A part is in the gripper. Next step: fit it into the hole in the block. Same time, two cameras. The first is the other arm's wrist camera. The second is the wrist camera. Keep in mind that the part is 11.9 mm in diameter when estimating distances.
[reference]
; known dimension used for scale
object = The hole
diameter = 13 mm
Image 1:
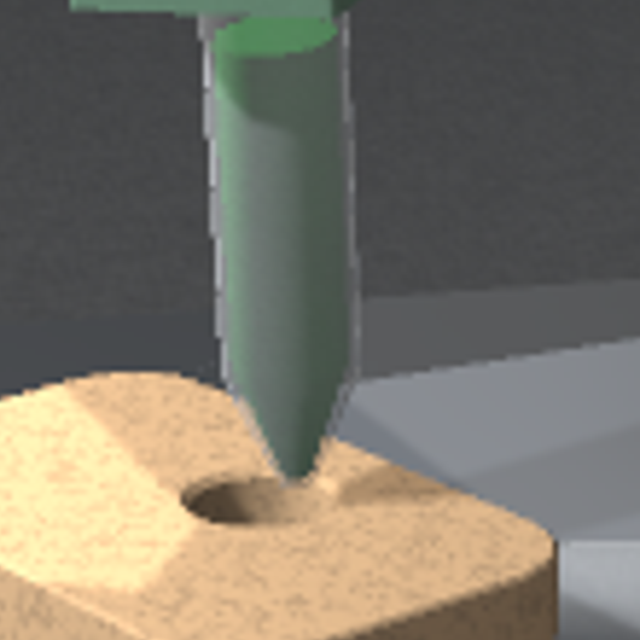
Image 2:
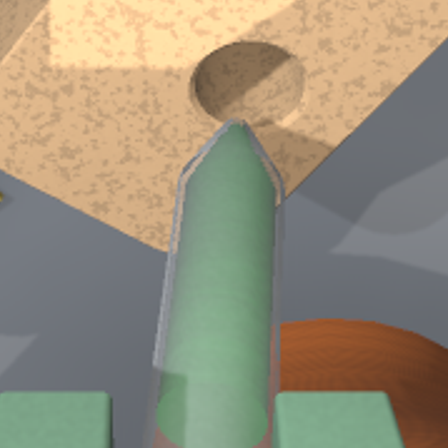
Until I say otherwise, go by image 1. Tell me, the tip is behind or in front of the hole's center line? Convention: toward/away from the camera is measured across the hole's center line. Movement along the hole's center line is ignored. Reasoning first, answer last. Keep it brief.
Image 1: tip at (296, 482), hole at (261, 497)
Image 2: tip at (236, 127), hole at (249, 89)
Let g be the gap along the axis, d the offset away from image 1's camera, and s the offset to the right in image 1
s ≈ 3.1 mm
In image 1 it looks 1.2 mm out along the axis: 0.93 g + 0.37 d = 1.2
In image 2 it looks -1.9 mm across the axis (right is positive): 0.97 d + 0.23 s = -1.9
Solving: g = 2.4 mm, d = -2.7 mm
So: in front
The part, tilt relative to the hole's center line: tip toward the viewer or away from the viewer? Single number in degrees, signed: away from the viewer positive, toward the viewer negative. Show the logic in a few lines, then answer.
Tip at (296, 482)
30 mm back along its center line: (280, 162)
If it were straight, that would be at (292, 153)
The difference has a component of 7.8 px toward the viewer
At about 3.42 px/mm, that's 7.8 / 3.42 = 2.3 mm
Its back end leans asin(2.3 / 30) = 4° that way, so its tip points away from the viewer
So: 4
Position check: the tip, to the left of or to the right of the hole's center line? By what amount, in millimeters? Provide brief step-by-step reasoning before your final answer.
Tip at (296, 482), hole at (261, 497)
Gap along the axis ≈ 2.4 mm
Pushed straight in, it lands at (296, 507)
Its miss has a component of 35.5 px to the right
Scale that way ≈ 11.41 px/mm
Offset = 35.5 / 11.41 = 3.1 mm
So: right, 3.1 mm
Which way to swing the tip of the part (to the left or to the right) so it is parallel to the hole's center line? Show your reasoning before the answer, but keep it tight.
Tip at (296, 482)
30 mm back along its center line: (280, 162)
If it were straight, that would be at (292, 153)
The difference has a component of 12.0 px to the left
At about 11.98 px/mm, that's 12.0 / 11.98 = 1.0 mm
Its back end leans asin(1.0 / 30) = 2° that way, so its tip points to the right
So: left
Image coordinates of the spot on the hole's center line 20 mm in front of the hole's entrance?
(257, 283)
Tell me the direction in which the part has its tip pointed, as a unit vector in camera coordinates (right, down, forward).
[0.13, 0.87, 0.48]
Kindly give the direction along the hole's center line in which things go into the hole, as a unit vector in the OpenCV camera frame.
[0.09, 0.91, 0.41]
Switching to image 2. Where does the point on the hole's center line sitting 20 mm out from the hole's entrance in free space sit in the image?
(257, 208)
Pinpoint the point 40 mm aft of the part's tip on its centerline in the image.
(212, 407)
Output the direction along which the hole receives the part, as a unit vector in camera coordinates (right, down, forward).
[0.02, -0.52, 0.86]
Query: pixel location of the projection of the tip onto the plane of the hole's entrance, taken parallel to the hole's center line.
(235, 114)
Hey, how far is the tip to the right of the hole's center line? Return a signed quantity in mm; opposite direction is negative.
-1.8
